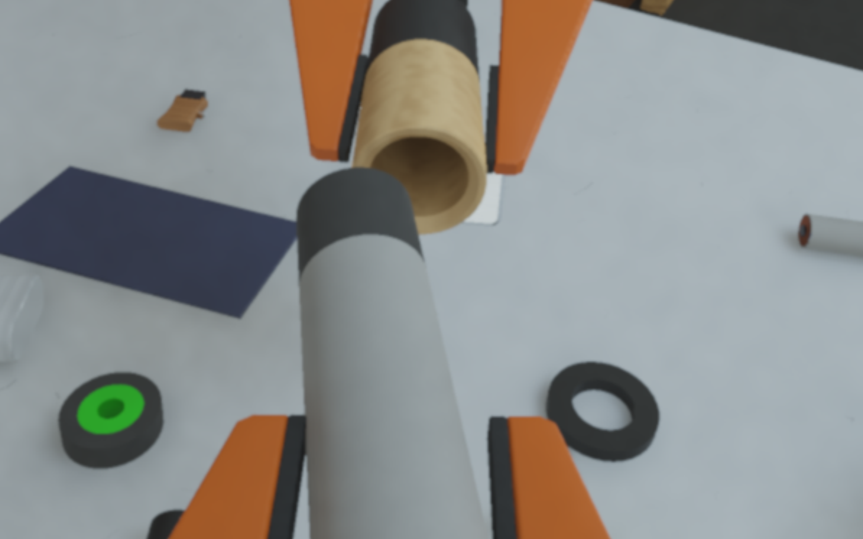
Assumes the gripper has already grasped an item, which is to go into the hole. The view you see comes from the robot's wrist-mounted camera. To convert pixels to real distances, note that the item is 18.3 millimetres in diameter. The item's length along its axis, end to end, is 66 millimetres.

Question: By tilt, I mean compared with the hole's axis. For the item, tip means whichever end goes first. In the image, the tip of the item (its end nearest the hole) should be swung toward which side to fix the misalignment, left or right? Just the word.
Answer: right
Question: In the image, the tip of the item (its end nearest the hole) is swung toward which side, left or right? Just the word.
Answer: left
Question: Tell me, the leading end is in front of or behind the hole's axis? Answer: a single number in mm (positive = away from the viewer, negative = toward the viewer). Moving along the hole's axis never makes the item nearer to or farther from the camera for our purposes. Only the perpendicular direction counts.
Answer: -10.5
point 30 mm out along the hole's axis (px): x=414, y=297
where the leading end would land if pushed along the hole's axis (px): x=365, y=133
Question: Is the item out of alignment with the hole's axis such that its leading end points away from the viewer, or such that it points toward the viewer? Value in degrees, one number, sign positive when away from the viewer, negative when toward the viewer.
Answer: 1
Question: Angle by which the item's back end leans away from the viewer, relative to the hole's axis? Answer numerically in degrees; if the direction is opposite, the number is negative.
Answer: -1
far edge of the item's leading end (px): x=352, y=256
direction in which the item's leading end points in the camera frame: [-0.20, -0.52, 0.83]
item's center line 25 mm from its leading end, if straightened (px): x=338, y=331
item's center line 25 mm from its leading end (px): x=370, y=327
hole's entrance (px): x=418, y=183
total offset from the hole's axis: 14.9 mm
